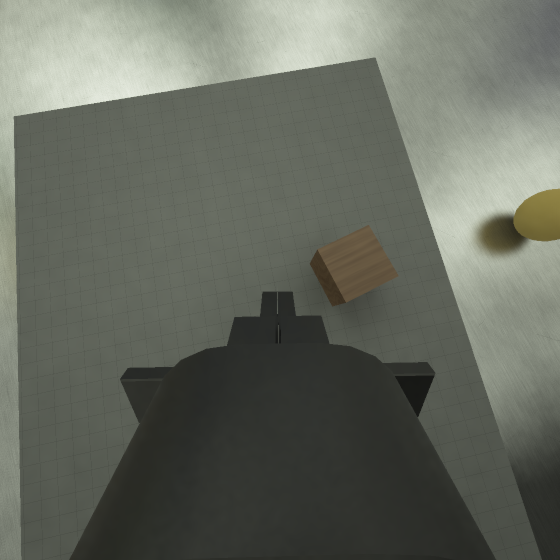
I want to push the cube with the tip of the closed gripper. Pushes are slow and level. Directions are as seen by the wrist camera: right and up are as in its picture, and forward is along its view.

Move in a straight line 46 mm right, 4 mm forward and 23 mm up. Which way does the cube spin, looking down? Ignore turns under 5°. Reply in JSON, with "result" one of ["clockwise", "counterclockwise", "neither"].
{"result": "neither"}

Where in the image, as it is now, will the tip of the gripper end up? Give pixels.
(351, 266)

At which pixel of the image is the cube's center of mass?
(348, 269)

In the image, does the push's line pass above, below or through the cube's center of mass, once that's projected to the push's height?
Through it

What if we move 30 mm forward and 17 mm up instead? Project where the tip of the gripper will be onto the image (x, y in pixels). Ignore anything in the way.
(278, 276)
